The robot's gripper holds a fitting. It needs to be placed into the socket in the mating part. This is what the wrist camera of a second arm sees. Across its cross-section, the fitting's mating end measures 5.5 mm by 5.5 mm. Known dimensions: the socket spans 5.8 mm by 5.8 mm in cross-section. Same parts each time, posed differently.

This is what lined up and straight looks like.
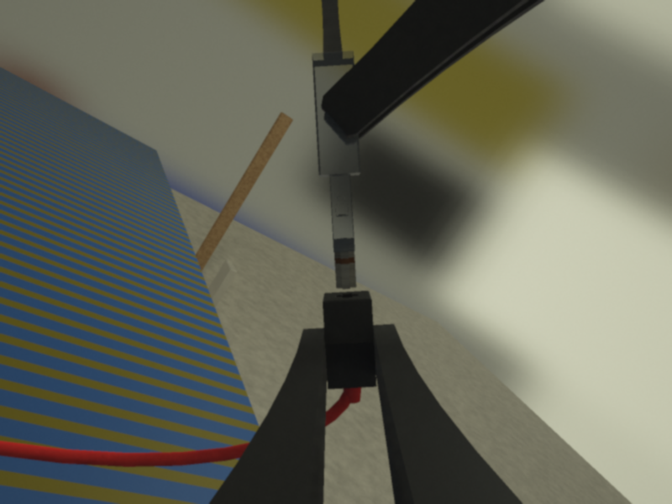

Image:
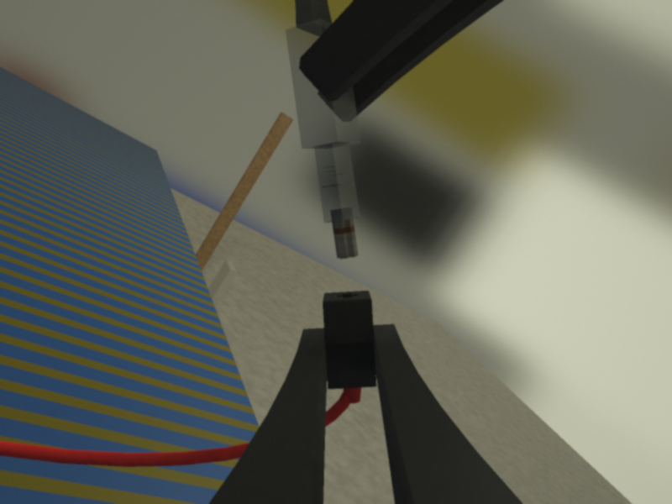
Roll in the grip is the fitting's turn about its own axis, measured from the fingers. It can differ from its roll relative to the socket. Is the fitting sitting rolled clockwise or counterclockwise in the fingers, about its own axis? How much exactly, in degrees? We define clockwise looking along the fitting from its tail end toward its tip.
Clockwise, 18 degrees
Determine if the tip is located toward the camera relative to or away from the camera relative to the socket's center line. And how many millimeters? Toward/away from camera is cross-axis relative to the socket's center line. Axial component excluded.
Away, 1.6 mm
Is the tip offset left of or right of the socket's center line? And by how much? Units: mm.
Right, 0.8 mm
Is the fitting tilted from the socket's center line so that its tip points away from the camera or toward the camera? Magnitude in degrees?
Away, 1 degree
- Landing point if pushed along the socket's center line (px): [349, 294]
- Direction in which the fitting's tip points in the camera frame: [0.14, 0.98, 0.11]
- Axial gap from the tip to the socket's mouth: 10.4 mm

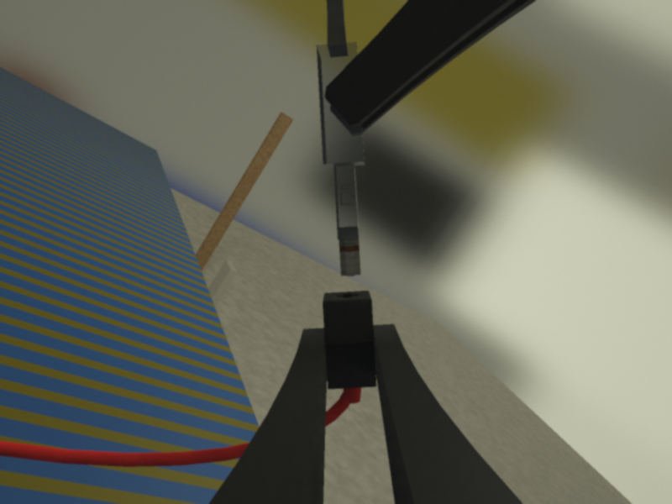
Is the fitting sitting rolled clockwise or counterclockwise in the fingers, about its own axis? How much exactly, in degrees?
0 degrees
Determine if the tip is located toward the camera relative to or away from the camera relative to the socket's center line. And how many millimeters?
Away, 3.3 mm
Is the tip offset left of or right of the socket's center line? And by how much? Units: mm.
Right, 1.5 mm
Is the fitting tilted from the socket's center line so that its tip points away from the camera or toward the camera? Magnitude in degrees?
0 degrees
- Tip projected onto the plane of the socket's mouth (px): [351, 293]
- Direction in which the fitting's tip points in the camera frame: [0.06, 0.99, 0.10]
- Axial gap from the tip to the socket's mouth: 5.2 mm
